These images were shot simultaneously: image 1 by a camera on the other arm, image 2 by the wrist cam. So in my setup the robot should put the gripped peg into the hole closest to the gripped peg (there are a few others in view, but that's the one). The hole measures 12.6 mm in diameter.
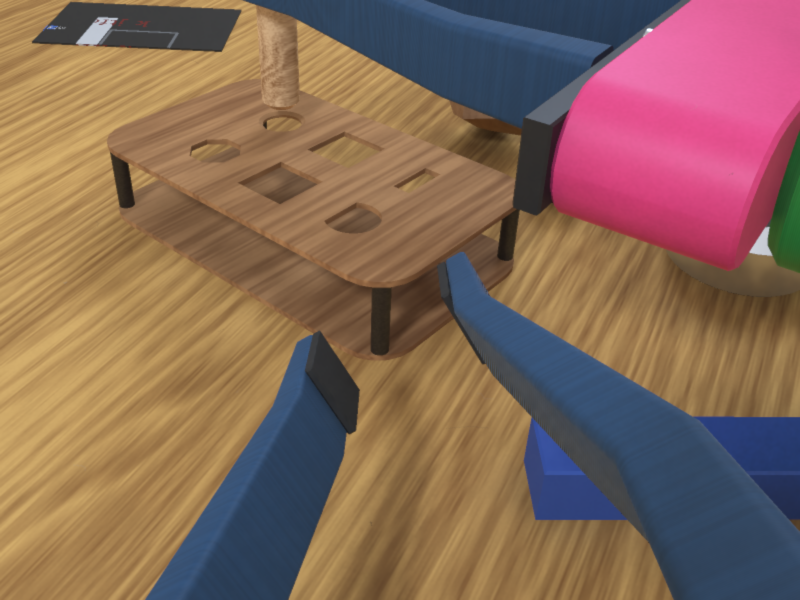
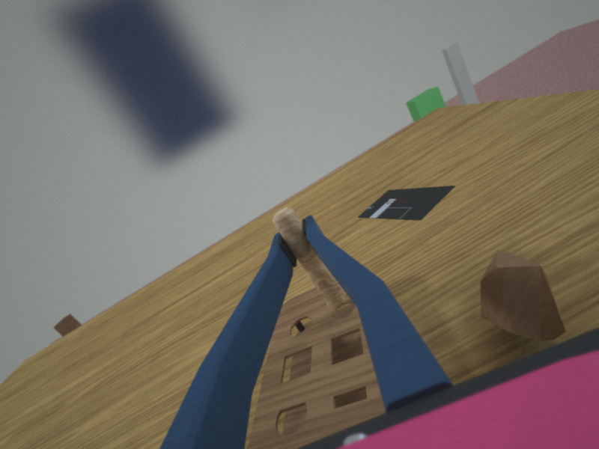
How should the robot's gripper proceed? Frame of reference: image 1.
It's lined up and straight, so slide it straight in.
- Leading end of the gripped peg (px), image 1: (281, 104)
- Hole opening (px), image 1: (282, 121)
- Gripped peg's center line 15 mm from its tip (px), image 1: (279, 60)
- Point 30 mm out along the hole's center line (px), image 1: (278, 30)
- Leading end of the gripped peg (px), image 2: (338, 302)
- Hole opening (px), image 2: (343, 309)
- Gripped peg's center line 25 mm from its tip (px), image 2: (316, 268)
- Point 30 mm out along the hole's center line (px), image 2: (317, 269)
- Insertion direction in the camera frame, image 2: [0.50, 0.81, 0.31]
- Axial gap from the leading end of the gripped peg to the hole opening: 0.006 m
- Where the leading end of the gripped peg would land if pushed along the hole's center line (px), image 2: (342, 309)
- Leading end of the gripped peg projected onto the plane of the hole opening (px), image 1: (282, 121)
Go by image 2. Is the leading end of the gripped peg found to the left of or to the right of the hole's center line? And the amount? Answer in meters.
0.000 m
